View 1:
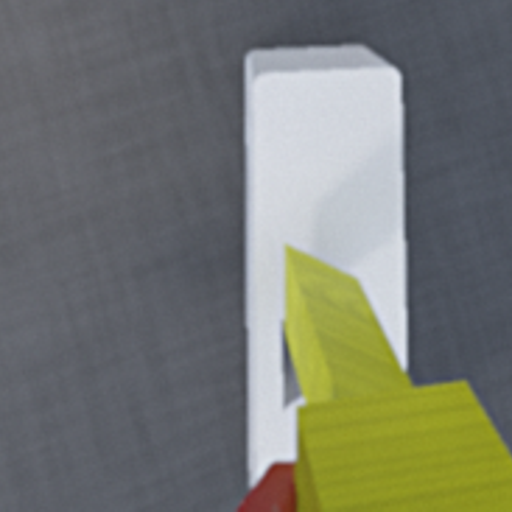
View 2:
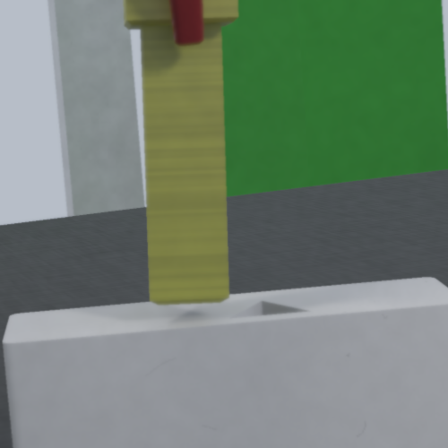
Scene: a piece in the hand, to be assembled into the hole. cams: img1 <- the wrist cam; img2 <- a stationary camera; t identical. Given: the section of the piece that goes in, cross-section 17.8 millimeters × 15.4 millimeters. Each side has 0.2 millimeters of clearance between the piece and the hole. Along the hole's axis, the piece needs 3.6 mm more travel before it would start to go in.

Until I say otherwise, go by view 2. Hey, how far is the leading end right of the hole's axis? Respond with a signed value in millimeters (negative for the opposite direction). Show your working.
Leading end at [188, 301], hole at [267, 310]
Gap along the axis ≈ 3.6 mm
Pushed straight in, it lands at [189, 316]
Its miss has a component of 78.3 px left
Scale that way ≈ 4.4 px/mm
Offset = 78.3 / 4.4 = 17.8 mm
Final answer: -17.8

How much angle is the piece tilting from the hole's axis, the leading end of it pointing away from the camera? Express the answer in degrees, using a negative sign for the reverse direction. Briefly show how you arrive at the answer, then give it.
If it were straight, the piece would be seen about 78° from end-on
It's seen about 81° from end-on
Its tail end leans 81 - 78 = 3° farther from the camera, so its leading end points closer to the camera
Final answer: -3

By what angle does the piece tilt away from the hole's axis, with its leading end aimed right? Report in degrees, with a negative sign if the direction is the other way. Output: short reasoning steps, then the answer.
Leading end at [188, 301]
50 mm back along its center line: [180, 79]
If it were straight, that would be at [170, 80]
The difference has a component of 10.1 px right
At about 4.49 px/mm, that's 10.1 / 4.49 = 2.2 mm
Its tail end leans asin(2.2 / 50) = 3° that way, so its leading end points left
Final answer: -3

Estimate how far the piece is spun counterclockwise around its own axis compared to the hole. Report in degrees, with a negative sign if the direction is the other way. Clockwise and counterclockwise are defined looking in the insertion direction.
0

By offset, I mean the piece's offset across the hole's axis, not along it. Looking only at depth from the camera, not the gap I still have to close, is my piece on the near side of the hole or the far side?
It's on the near side.

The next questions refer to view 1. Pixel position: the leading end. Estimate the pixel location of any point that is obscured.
[308, 280]

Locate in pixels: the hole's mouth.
[307, 362]

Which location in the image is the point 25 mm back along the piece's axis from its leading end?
[331, 341]

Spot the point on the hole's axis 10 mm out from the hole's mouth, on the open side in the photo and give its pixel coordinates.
[312, 386]

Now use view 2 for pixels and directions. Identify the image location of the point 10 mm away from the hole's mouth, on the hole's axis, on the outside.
[264, 266]

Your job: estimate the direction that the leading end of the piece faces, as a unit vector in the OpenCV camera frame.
[0.03, 0.99, 0.10]

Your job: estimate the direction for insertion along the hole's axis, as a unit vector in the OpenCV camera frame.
[0.08, 0.99, 0.15]

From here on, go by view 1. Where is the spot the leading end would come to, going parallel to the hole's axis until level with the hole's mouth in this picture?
[306, 274]
